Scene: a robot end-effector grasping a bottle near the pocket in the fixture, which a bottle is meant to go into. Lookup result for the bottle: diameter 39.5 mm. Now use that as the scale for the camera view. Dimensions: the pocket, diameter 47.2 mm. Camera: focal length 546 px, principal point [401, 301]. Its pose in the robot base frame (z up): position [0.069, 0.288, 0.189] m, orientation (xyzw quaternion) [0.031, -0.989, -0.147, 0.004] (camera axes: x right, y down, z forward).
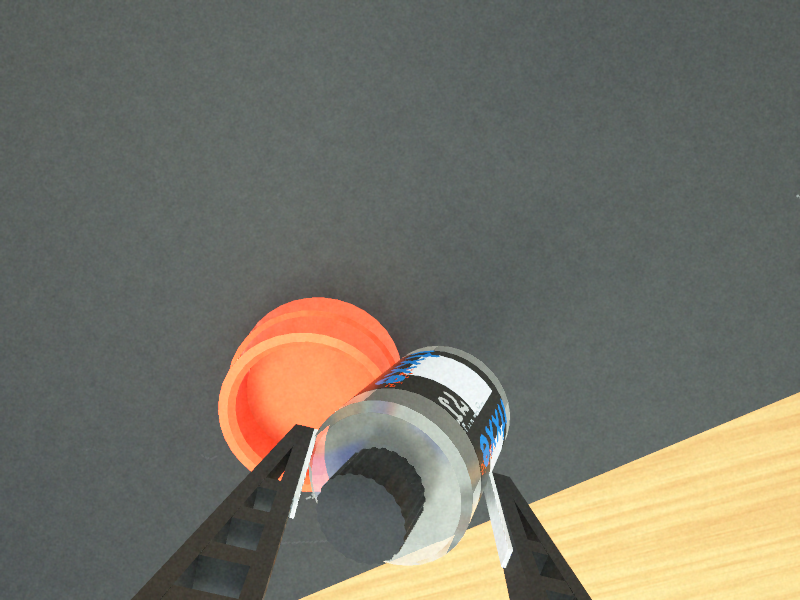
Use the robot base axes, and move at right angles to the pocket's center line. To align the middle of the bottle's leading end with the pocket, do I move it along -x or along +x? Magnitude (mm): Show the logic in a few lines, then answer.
Move right ≈ -42.5 mm, along [-1.00, 0.04, 0.00]
Move to the far side ≈ 12.6 mm, along [0.04, 1.00, 0.00]
x: -42.5 × -1.0 + 12.6 × 0.04 = 43.0 mm
Answer: +x, 43.0 mm
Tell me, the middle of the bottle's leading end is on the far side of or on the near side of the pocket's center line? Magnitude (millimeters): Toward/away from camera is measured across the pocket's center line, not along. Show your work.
Leading end at [445, 407], pocket at [307, 416]
Gap along the axis ≈ 9.4 mm
Pushed straight in, it lands at [443, 393]
Its miss has a component of 35.6 px to the near side
Scale that way ≈ 2.82 px/mm
Offset = 35.6 / 2.82 = 12.6 mm
Answer: Near side, 12.6 mm
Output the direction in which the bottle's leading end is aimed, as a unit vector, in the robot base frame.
[-0.36, 0.06, -0.93]
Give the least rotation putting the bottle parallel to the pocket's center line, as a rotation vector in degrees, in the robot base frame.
[-4, -21, 0]
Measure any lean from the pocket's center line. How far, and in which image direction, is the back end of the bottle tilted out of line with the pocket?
21° to the left
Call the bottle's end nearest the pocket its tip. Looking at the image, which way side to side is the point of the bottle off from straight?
Right
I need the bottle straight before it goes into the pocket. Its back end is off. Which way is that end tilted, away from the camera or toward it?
Toward the camera.
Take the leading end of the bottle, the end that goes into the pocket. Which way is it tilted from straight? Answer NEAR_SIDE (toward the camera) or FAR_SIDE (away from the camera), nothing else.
FAR_SIDE
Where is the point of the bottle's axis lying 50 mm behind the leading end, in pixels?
[380, 491]
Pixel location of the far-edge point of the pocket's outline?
[303, 478]
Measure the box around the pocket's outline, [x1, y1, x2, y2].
[234, 347, 380, 478]
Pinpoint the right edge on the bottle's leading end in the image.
[503, 422]
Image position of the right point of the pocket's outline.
[380, 422]
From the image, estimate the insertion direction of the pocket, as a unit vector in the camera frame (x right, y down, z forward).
[0.00, -0.29, 0.96]
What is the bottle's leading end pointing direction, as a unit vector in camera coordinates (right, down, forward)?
[0.35, -0.19, 0.92]
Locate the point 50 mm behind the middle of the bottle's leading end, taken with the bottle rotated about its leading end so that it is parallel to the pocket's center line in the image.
[463, 518]
